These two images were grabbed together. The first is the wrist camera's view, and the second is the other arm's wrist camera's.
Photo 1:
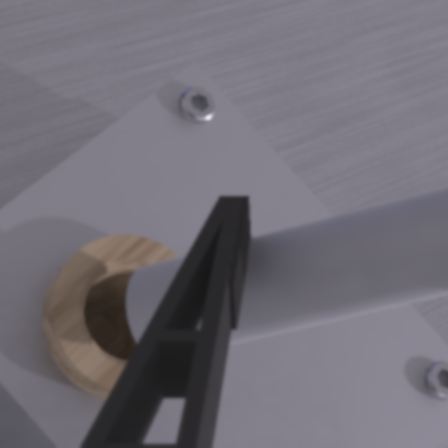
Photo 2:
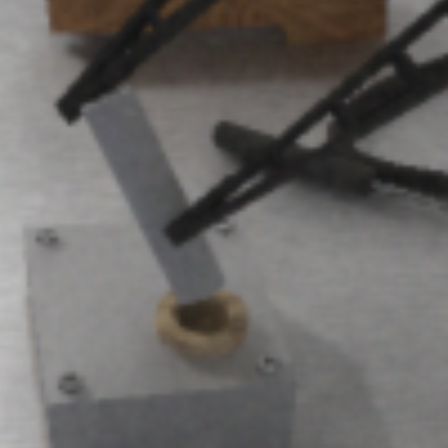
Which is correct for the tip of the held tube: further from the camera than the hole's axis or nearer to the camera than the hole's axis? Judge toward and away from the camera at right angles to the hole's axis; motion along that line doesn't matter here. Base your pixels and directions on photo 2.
Further
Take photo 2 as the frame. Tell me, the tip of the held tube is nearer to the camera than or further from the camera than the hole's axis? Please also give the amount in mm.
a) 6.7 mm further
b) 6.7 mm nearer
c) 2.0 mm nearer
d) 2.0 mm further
d
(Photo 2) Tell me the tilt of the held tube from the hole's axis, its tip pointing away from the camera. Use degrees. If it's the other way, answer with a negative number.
-21
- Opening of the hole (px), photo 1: [132, 311]
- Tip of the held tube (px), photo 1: [154, 312]
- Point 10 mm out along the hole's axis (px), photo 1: [160, 287]
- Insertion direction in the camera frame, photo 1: [-0.49, 0.47, 0.73]
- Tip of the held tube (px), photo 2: [202, 291]
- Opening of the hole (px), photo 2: [202, 313]
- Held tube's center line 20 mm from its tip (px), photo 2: [163, 212]
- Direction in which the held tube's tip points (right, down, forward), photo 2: [0.38, 0.83, 0.42]
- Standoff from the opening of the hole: 4.8 mm
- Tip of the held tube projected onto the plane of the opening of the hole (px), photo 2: [201, 308]
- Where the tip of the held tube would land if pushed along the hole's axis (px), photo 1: [141, 324]
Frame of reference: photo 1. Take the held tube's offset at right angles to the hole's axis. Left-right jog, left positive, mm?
1.4 mm
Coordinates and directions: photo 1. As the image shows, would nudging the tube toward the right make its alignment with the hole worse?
Yes
